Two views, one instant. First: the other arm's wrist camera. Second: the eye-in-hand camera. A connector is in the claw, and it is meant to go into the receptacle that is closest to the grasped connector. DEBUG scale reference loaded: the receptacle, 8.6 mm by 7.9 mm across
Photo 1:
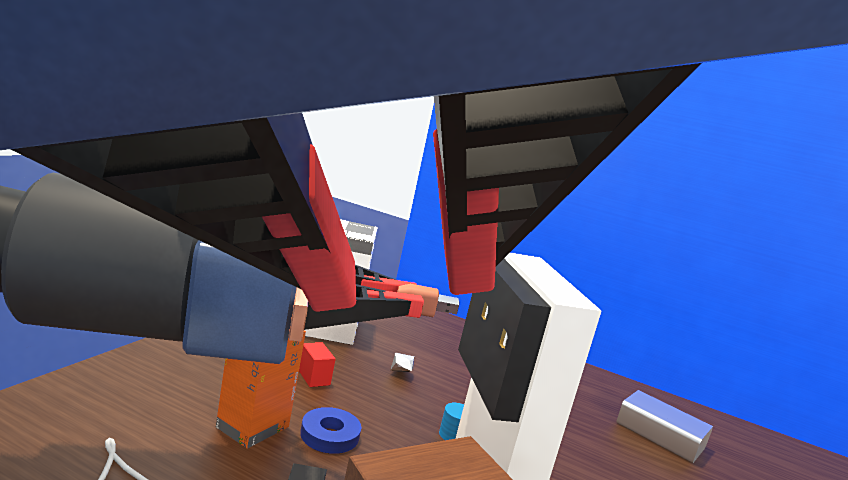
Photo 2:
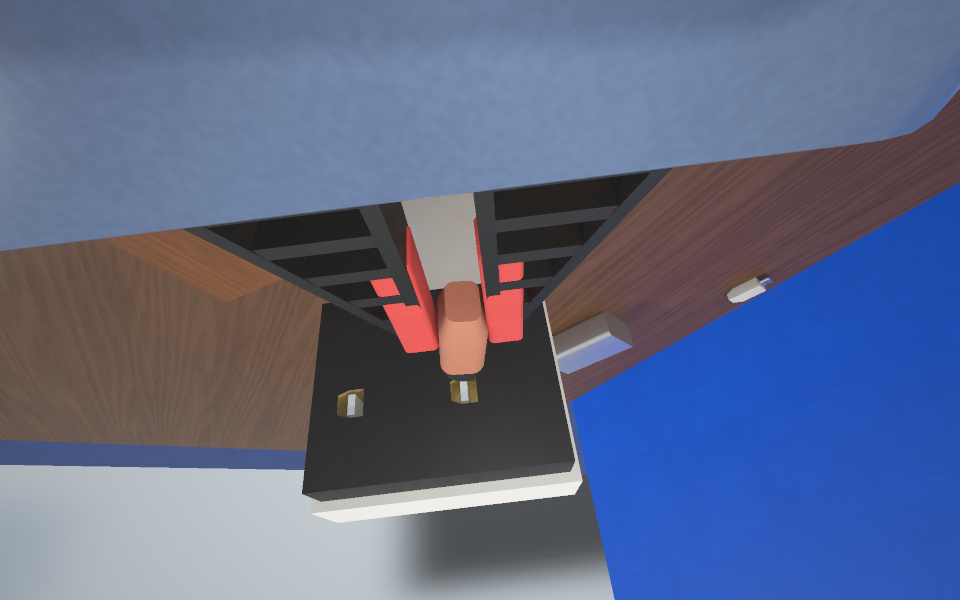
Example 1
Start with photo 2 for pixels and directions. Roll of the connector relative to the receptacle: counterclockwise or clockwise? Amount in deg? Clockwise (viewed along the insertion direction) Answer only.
0°
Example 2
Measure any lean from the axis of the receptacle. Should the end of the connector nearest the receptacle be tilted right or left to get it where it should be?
right
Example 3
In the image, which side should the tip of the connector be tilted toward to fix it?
Right
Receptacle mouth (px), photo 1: x=485, y=311
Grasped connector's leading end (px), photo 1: x=457, y=307
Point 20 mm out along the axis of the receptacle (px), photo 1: x=450, y=306
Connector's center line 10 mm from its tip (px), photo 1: x=439, y=303
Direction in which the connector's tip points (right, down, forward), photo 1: [0.98, 0.19, 0.09]
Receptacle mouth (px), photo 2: x=463, y=389
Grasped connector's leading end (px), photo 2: x=460, y=368
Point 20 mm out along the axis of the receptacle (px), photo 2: x=455, y=361
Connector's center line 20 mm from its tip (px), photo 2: x=461, y=332
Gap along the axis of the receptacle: 15.7 mm
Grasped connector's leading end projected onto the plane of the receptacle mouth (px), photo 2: x=466, y=389
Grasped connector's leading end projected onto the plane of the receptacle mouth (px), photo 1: x=484, y=311
